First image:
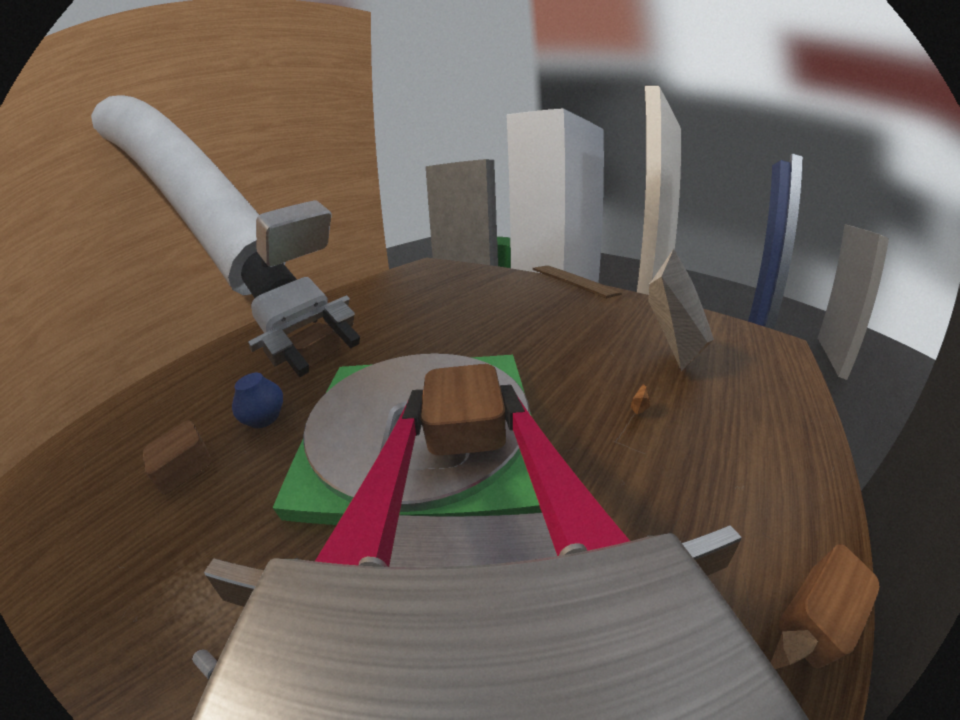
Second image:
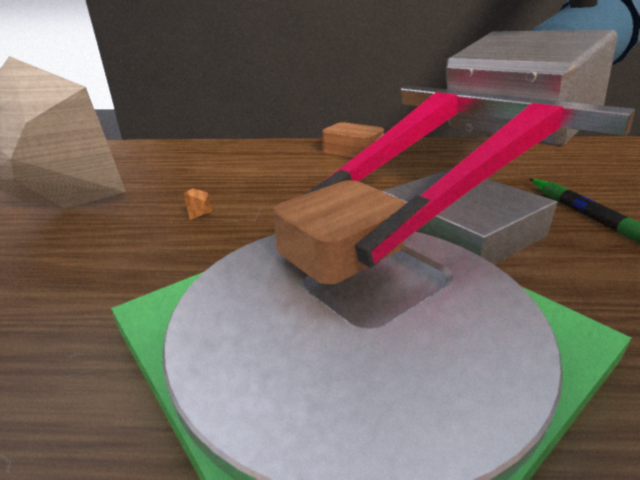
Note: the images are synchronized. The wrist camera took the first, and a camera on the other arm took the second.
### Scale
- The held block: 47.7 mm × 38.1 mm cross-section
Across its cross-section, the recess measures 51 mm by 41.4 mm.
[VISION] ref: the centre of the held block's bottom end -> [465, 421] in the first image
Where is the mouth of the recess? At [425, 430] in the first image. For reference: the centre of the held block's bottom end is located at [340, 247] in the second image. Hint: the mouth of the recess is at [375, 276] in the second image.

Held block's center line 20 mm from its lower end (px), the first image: [461, 390]
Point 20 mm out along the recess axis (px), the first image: [420, 400]
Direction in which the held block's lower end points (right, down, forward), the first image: [0.07, 0.87, 0.49]
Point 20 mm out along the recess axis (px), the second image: [378, 233]
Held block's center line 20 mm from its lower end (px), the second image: [341, 206]
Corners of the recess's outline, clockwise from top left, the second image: [294, 277], [381, 237], [456, 275], [367, 331]
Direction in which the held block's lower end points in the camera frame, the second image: [0.01, 0.85, 0.52]
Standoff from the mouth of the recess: 4 mm
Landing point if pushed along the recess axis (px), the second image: [340, 255]
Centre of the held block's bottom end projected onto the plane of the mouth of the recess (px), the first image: [465, 427]
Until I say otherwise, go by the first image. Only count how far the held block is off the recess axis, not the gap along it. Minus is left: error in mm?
21 mm
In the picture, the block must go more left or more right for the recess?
More left
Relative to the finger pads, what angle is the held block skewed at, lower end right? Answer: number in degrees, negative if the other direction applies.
3
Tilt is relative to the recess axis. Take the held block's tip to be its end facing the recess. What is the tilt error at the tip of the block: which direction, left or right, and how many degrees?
Right, 2°
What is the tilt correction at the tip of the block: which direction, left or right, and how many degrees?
Left, 2°
